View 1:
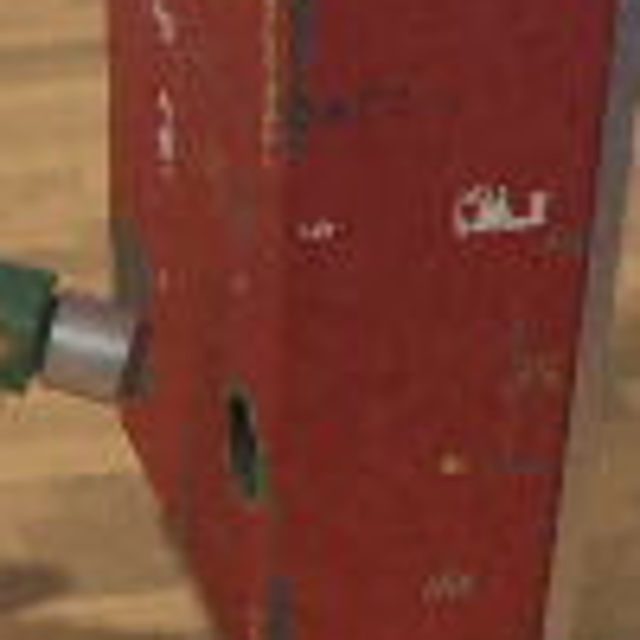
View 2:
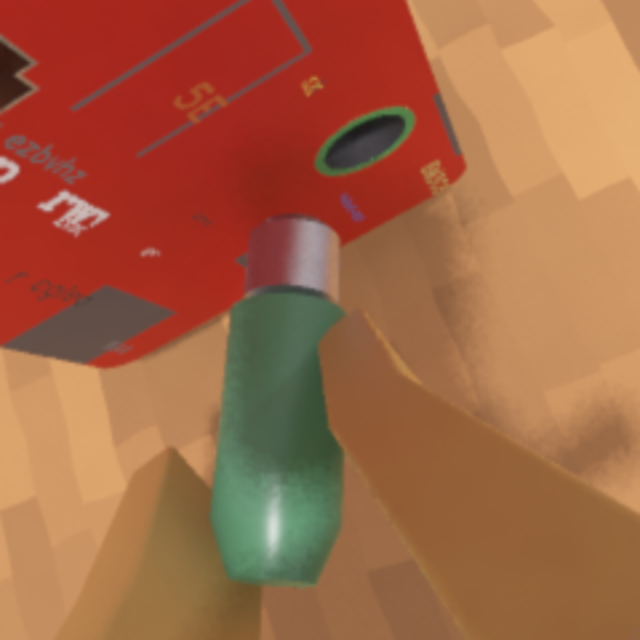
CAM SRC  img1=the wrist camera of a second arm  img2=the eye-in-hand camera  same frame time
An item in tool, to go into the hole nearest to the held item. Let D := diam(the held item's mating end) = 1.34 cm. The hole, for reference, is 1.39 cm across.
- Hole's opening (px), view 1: (242, 446)
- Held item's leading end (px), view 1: (143, 361)
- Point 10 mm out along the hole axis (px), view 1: (166, 458)
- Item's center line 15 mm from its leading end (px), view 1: (32, 332)
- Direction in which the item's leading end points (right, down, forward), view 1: [0.96, 0.26, 0.06]
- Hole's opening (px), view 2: (365, 142)
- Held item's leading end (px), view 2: (295, 228)
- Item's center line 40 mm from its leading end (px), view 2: (276, 507)
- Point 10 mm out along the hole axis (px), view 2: (393, 196)
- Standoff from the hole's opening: 9.0 mm
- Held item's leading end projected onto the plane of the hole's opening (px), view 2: (271, 178)
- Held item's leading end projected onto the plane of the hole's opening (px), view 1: (210, 351)

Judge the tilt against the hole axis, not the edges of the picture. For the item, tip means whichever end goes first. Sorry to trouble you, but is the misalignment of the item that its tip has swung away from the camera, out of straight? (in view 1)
No

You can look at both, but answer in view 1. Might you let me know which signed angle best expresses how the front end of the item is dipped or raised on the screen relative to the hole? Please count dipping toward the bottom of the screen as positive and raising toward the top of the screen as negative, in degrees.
+24°

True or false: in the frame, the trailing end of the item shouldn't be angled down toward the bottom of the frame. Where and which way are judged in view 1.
False

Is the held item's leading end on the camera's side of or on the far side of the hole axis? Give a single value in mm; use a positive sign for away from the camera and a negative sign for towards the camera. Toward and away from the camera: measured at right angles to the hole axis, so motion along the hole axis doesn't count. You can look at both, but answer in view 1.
9.3

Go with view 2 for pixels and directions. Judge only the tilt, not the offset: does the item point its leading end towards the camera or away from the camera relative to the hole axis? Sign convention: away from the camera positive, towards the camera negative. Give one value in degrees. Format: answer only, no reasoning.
11

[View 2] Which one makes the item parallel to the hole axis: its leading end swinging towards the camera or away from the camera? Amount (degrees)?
Towards, 11 degrees
